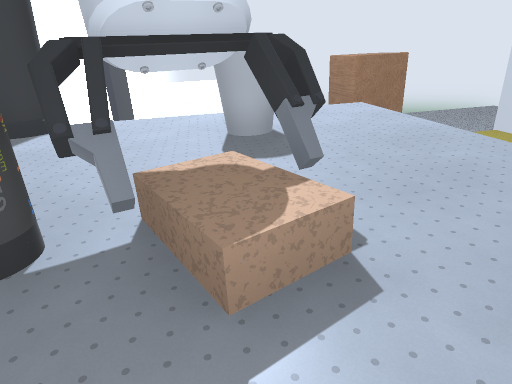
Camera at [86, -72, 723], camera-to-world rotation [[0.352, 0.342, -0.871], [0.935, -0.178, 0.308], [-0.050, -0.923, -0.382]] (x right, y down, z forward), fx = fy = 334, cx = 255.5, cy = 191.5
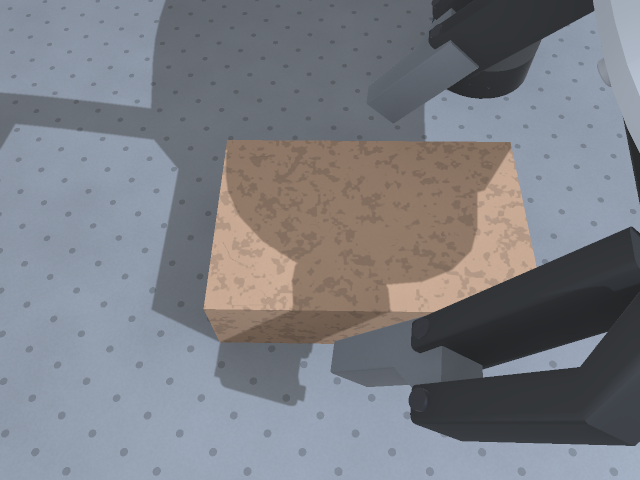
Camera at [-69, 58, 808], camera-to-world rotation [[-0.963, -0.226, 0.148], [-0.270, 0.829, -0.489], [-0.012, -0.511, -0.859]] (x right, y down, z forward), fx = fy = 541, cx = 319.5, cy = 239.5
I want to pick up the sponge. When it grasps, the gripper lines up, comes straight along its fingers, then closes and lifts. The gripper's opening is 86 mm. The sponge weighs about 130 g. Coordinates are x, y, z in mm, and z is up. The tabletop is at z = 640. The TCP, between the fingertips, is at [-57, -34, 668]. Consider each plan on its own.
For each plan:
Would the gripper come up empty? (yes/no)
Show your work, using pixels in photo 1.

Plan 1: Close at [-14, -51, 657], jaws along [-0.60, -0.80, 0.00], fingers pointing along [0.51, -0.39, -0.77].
Open fingertips: [117, 242] and [345, 271]
Their height above the table: 17 mm
Way in: clear.
The fingers overlap it by 18 mm from their tips.
They meet a corner or a slope.
That's too steep for friction to hold.
Answer: yes

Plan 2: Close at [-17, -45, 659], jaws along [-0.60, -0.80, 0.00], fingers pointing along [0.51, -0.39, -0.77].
Open fingertips: [134, 231] and [357, 257]
Their height above the table: 19 mm
Way in: clear.
The fingers overlap it by 16 mm from their tips.
They meet a corner or a slope.
That's too steep for friction to hold.
Answer: yes

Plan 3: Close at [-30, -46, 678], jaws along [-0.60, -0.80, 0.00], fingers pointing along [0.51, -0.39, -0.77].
Open fingertips: [120, 178] and [333, 191]
Their height above the table: 38 mm
Way in: clear.
Between the pads: nothing. They close 9 mm short of it.
Answer: yes

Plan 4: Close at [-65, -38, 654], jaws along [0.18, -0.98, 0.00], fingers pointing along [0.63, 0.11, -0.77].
Open fingertips: [131, 228] and [288, 184]
Their height above the table: 14 mm
Way in: clear.
The fingers overlap it by 23 mm from their tips.
Width at the pads: 64 mm
Once gripped, the pads press on it about 5° from head-on.
Weight: about 130 g
Center of mass: [231, 208]
The pads can hold that.
Answer: no

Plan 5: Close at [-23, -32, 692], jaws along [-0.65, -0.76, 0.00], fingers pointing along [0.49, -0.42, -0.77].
Open fingertips: [154, 142] and [386, 152]
Their height above the table: 52 mm
Way in: clear.
Between the pads: nothing. They close 27 mm short of it.
Answer: yes
